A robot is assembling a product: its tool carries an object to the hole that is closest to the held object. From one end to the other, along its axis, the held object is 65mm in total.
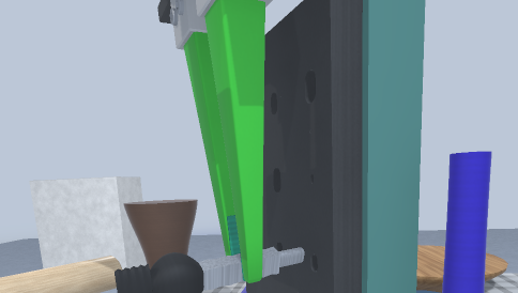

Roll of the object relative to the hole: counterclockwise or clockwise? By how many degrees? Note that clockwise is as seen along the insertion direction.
Hard to tell from this view: probably between 39° clockwise and 10° clockwise. A closer look or another angle would help.
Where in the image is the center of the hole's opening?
(314, 263)
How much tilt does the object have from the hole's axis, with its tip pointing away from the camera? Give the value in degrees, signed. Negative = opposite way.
1
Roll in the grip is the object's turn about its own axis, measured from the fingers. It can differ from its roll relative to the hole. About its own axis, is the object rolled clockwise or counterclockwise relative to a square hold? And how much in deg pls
Can't tell exactly from this view: probably between 32° clockwise and 3° clockwise. A closer look or another angle would help.
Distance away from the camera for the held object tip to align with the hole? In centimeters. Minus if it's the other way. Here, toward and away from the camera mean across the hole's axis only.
-0.2
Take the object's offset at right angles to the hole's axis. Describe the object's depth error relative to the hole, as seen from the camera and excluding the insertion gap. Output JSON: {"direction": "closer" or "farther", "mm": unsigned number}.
{"direction": "farther", "mm": 2}
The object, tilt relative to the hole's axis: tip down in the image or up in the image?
up
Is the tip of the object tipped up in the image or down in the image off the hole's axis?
up
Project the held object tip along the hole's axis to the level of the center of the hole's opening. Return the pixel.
(309, 253)
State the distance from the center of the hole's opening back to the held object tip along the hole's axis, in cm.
0.4 cm
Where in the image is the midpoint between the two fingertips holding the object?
(244, 276)
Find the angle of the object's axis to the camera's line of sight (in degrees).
59°
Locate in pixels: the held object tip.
(301, 254)
